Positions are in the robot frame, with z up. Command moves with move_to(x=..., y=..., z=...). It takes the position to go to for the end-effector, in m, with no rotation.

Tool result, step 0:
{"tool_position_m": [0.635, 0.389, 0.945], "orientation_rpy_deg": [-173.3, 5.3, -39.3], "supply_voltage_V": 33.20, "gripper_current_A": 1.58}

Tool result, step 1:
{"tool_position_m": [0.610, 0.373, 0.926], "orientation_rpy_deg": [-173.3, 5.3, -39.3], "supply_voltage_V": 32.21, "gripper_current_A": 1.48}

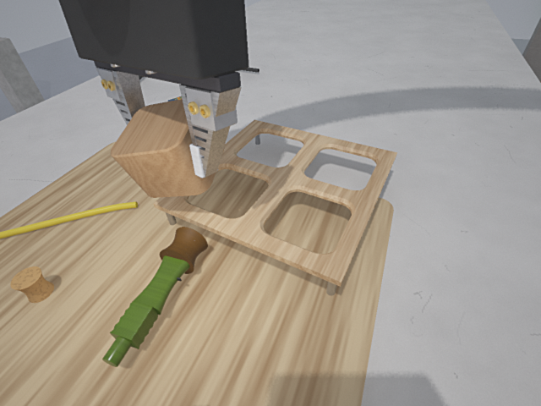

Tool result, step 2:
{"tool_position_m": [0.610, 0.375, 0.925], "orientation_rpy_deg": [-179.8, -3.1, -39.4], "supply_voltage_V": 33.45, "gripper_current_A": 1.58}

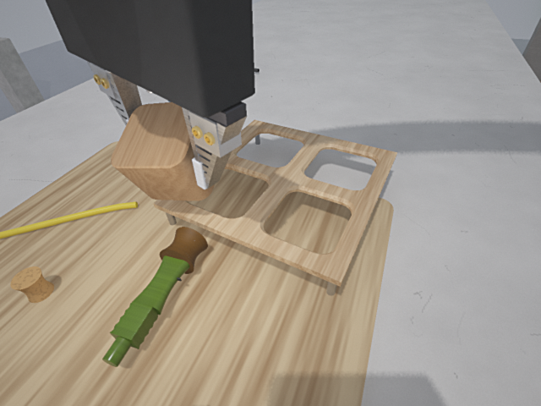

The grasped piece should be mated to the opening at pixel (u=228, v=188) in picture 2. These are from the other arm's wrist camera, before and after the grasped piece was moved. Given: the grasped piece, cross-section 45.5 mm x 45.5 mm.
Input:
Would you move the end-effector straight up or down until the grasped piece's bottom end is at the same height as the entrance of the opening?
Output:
move_to(x=0.610, y=0.375, z=0.904)

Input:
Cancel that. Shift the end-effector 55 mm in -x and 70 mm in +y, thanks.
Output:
move_to(x=0.555, y=0.445, z=0.925)
